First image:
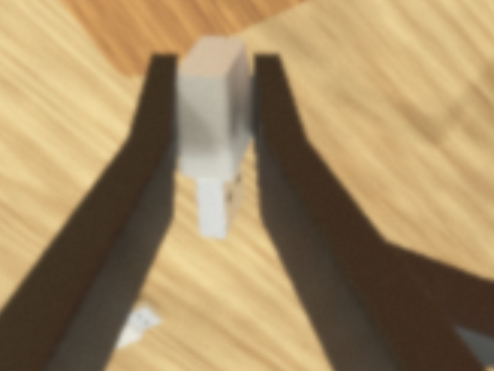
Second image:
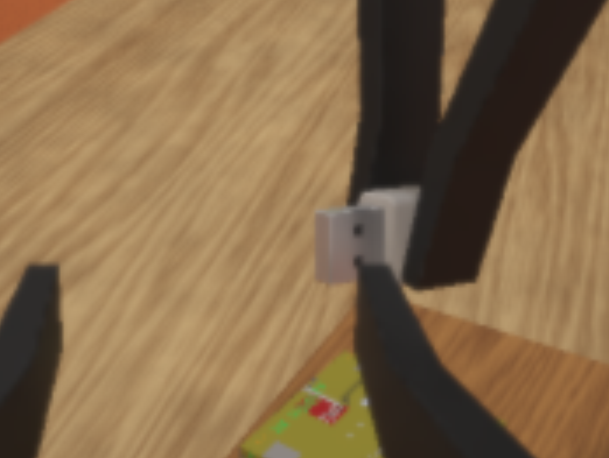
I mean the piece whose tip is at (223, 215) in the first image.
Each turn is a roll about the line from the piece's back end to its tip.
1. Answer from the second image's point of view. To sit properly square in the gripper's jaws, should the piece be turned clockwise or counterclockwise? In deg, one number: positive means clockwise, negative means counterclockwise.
17
